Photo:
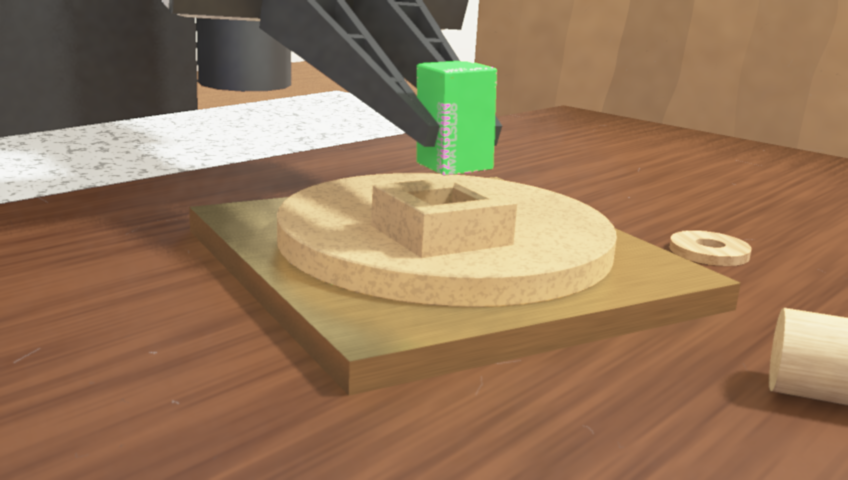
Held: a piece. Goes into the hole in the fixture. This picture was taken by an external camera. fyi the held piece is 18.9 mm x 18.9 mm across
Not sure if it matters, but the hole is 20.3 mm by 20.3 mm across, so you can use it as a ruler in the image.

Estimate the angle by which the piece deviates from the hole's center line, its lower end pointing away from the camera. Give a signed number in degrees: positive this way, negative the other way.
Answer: 1

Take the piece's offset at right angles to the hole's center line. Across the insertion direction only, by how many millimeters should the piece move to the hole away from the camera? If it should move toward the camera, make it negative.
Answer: +4.5 mm

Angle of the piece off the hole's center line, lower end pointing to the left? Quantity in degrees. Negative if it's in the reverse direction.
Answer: -3

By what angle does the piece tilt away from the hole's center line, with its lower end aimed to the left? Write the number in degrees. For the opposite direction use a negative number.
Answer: -3
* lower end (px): (454,166)
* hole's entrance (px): (443,193)
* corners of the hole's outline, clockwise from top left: (403,188), (453,183), (484,198), (433,204)
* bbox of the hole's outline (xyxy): [403, 183, 484, 204]
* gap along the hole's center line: 10.8 mm
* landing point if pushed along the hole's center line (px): (452,197)
